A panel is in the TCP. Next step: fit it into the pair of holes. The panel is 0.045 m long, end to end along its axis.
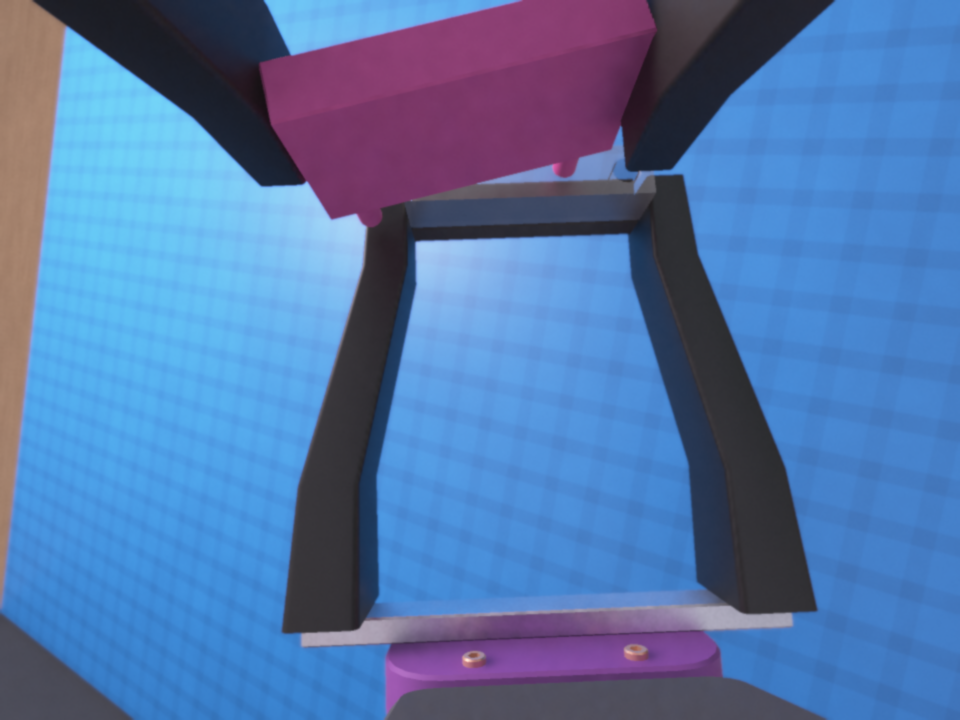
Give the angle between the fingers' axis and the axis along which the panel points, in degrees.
0°

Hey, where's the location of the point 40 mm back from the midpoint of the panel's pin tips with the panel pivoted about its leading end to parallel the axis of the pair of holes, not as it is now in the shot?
(463, 66)

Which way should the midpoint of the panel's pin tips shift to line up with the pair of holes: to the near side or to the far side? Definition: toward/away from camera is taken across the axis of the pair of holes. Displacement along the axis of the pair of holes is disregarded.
Far side

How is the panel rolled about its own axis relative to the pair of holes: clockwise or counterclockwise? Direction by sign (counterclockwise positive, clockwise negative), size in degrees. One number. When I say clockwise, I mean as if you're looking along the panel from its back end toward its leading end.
13

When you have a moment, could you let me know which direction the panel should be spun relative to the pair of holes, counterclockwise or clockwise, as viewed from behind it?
Clockwise

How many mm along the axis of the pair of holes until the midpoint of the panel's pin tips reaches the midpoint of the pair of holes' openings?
1 mm

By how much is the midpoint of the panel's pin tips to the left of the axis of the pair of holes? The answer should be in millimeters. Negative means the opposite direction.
14

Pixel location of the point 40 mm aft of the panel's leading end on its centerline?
(460, 70)

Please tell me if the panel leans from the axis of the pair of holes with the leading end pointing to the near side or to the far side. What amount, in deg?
Far side, 1°

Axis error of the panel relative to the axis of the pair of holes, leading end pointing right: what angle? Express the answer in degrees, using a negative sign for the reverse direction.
1

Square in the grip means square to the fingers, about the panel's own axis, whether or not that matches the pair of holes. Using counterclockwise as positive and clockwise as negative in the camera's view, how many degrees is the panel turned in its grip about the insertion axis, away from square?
+13°

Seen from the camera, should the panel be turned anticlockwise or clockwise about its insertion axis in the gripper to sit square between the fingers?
Clockwise

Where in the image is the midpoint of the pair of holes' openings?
(528, 172)

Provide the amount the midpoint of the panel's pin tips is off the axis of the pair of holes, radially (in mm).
16 mm
